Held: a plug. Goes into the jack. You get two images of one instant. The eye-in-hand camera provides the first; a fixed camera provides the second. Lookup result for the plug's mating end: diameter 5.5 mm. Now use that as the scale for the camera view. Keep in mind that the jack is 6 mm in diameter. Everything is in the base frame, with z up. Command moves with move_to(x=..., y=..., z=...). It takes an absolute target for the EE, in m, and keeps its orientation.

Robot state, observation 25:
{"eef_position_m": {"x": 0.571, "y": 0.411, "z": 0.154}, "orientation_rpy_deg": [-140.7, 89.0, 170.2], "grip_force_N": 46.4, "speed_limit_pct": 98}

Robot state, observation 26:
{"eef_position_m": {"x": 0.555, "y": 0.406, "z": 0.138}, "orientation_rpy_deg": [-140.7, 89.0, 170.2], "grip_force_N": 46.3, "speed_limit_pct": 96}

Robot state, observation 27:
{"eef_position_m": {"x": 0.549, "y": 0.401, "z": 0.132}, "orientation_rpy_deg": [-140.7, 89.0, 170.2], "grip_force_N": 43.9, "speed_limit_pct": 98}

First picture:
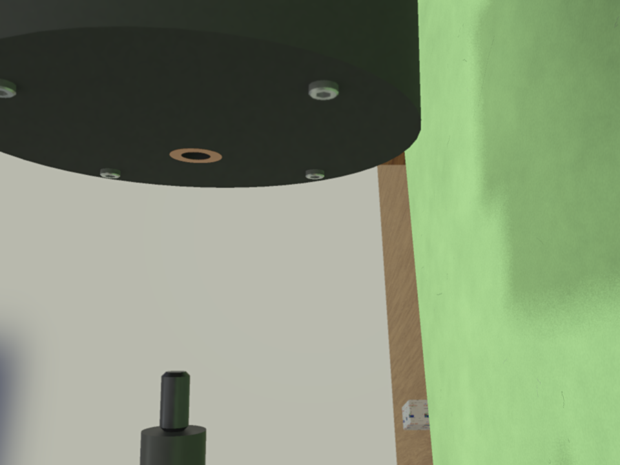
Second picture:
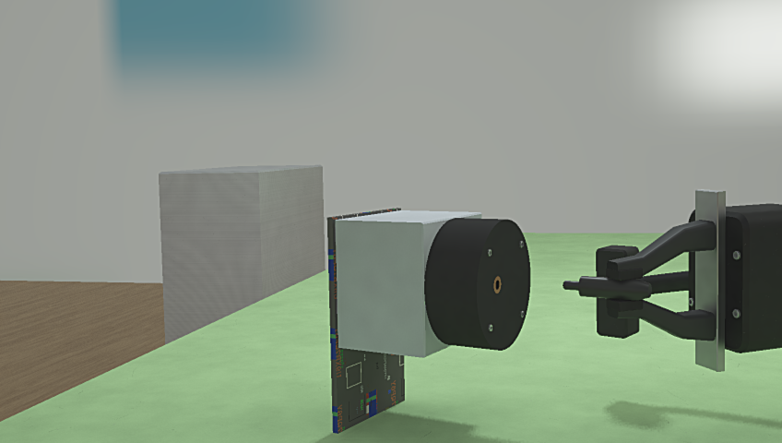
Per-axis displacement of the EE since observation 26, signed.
{"x": -0.006, "y": -0.005, "z": -0.006}
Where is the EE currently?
{"x": 0.549, "y": 0.401, "z": 0.132}
